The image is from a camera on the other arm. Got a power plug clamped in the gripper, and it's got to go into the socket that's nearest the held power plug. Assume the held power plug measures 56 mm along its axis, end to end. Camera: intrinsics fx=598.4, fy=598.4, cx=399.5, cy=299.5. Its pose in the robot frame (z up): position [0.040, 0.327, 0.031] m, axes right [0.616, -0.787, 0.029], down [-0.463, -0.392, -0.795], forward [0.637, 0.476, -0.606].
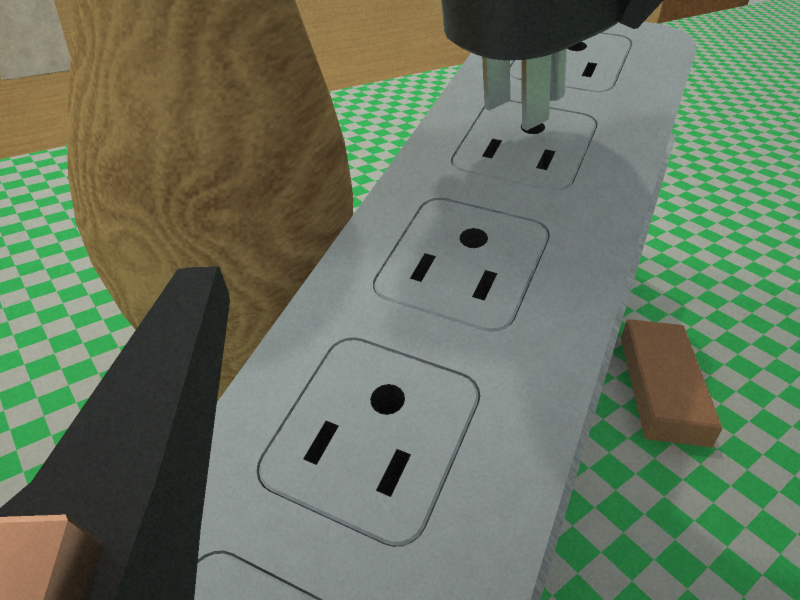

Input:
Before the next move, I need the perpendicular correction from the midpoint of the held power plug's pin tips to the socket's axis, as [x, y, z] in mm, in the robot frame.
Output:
[-1.8, 0.3, -0.4]

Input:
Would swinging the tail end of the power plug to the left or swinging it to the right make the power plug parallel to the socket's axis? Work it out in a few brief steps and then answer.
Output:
Tip at (533, 106)
20 mm back along its center line: (534, 14)
If it were straight, that would be at (543, 17)
The difference has a component of 8.8 px to the left
At about 5.11 px/mm, that's 8.8 / 5.11 = 1.7 mm
Its tail end leans asin(1.7 / 20) = 5° that way, so its tip points to the right
Answer: right

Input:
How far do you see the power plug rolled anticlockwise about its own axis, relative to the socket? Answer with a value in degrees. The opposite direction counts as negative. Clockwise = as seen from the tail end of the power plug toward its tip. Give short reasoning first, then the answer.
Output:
Across its tip, its midline runs from (505, 120) to (561, 93)
Matched to the socket, that would run from (522, 124) to (544, 89)
So it's rolled about 32° clockwise
Answer: -32

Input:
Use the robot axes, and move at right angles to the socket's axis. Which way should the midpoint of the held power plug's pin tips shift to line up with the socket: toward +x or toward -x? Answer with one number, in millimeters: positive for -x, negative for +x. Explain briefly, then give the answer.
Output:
Move to the right ≈ -1.1 mm, along [0.44, -0.90, 0.06]
Move further from the camera ≈ -1.6 mm, along [0.87, 0.44, 0.24]
x: -1.1 × 0.44 + -1.6 × 0.87 = -1.9 mm
Answer: 1.9

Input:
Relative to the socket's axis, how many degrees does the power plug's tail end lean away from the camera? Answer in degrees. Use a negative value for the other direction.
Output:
5

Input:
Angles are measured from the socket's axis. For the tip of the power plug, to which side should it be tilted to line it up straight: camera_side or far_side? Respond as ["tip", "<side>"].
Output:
["tip", "far_side"]

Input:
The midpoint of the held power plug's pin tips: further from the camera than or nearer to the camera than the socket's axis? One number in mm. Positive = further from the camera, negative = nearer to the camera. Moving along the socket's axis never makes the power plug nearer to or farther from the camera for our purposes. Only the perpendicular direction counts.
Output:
1.6

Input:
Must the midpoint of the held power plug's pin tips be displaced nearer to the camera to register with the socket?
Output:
yes

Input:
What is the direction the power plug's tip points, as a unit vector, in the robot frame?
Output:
[0.20, -0.06, -0.98]

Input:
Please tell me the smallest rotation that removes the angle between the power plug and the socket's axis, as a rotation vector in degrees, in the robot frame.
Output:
[6, -2, 1]

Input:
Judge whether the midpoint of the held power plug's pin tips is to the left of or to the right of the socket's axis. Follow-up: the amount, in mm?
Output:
right, 1.1 mm

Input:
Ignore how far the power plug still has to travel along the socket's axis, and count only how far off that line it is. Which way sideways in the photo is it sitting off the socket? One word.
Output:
right

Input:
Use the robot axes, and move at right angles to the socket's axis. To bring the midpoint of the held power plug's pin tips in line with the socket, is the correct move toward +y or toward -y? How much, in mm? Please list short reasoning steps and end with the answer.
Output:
Move to the right ≈ -1.1 mm, along [0.44, -0.90, 0.06]
Move further from the camera ≈ -1.6 mm, along [0.87, 0.44, 0.24]
y: -1.1 × -0.9 + -1.6 × 0.44 = 0.3 mm
Answer: +y, 0.3 mm

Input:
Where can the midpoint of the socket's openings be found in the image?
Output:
(525, 141)

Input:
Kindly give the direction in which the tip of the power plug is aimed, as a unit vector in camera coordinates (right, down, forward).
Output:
[0.14, 0.71, 0.69]

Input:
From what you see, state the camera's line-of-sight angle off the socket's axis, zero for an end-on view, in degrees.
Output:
54°

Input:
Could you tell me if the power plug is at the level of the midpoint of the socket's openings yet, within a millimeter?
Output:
no

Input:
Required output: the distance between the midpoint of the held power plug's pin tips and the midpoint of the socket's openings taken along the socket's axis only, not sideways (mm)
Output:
8.1 mm

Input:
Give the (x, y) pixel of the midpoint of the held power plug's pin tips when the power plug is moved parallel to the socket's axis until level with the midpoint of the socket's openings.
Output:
(530, 137)

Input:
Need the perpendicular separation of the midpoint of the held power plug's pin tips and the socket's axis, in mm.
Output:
1.9 mm
